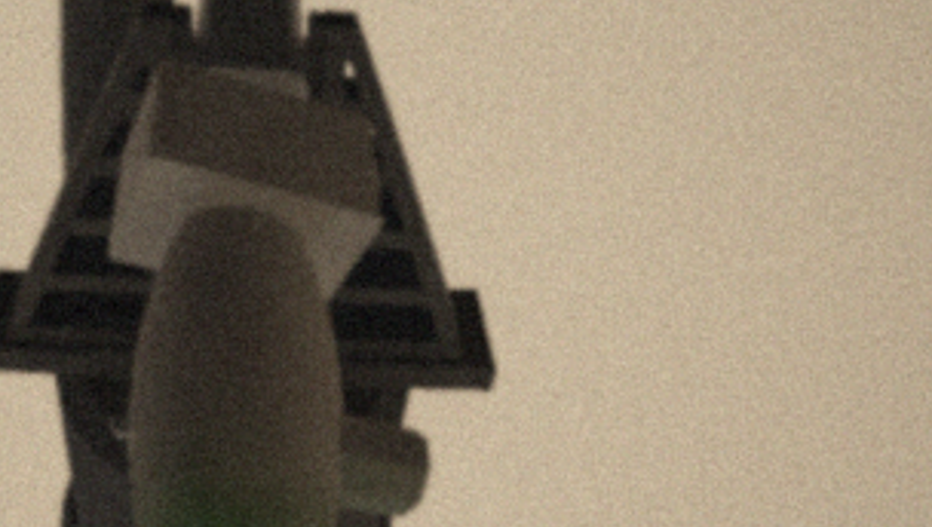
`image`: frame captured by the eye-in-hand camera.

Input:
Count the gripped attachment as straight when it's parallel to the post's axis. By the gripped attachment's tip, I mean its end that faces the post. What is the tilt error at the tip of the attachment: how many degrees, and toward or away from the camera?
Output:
9° toward the camera
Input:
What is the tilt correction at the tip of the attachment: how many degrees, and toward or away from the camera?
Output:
9° away from the camera
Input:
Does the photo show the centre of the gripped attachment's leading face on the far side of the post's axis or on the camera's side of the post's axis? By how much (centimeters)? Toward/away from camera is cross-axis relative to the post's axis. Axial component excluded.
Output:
0.01 cm to the camera's side
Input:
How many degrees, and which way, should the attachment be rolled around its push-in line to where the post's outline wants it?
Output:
18° counterclockwise.
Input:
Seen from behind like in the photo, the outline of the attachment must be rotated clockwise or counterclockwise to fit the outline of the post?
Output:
counterclockwise
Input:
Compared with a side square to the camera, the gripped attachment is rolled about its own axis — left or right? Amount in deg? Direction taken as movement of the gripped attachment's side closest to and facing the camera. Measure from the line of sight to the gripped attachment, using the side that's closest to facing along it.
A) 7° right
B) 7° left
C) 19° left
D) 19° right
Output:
D
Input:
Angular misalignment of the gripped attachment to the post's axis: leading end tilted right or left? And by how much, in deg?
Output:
0°
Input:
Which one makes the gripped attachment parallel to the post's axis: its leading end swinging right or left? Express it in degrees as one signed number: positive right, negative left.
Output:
0
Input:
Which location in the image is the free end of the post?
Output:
(246, 91)
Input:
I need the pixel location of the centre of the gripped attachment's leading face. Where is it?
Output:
(244, 137)
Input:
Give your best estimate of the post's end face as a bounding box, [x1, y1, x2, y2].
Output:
[186, 67, 307, 115]
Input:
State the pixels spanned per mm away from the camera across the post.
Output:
6.5
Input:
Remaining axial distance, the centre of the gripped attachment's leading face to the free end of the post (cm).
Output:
1.13 cm
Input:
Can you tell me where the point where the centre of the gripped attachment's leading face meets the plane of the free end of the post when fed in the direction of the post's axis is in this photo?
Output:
(246, 91)
